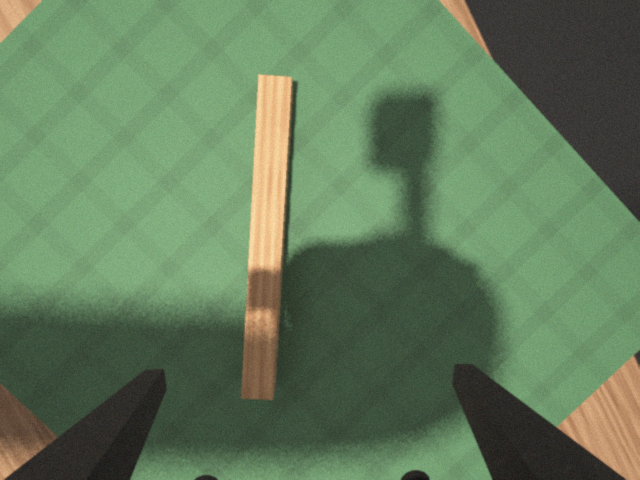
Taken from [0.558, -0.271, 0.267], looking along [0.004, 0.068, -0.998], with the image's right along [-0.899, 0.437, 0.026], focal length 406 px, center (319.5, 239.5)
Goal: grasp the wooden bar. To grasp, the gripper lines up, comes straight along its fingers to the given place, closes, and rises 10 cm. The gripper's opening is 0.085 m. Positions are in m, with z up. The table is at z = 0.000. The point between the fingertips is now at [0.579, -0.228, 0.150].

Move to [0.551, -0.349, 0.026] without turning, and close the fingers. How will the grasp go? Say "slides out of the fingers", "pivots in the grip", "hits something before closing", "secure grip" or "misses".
misses

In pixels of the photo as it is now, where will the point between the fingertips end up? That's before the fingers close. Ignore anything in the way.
[260, 87]

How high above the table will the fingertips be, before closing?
0.026 m
